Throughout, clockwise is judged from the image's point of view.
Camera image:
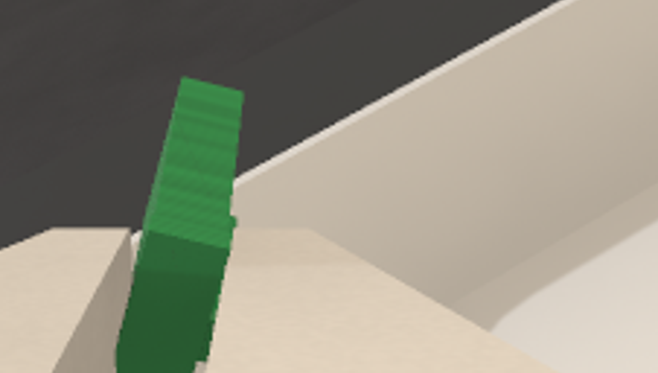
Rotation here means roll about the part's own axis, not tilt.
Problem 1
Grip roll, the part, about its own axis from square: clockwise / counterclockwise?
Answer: clockwise

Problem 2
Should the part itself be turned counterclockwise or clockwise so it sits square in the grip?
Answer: counterclockwise
